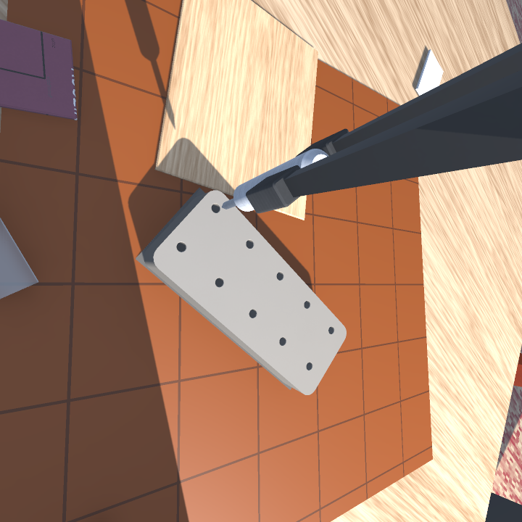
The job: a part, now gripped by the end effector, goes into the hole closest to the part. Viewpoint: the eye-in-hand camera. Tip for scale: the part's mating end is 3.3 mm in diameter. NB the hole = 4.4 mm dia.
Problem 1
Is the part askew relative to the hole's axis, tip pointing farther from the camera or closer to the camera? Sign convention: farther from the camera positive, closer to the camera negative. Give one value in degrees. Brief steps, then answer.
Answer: If it were straight, the part would be seen about 26° from end-on
It's seen about 22° from end-on
Its tail end leans 26 - 22 = 4° closer to the camera, so its tip points farther from the camera
Answer: 4
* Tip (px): [222, 207]
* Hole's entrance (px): [215, 208]
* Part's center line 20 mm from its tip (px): [239, 200]
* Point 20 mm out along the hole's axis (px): [234, 202]
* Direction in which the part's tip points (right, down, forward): [-0.45, 0.00, 0.89]
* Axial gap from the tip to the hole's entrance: 10.5 mm
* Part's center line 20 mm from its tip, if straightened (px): [243, 201]
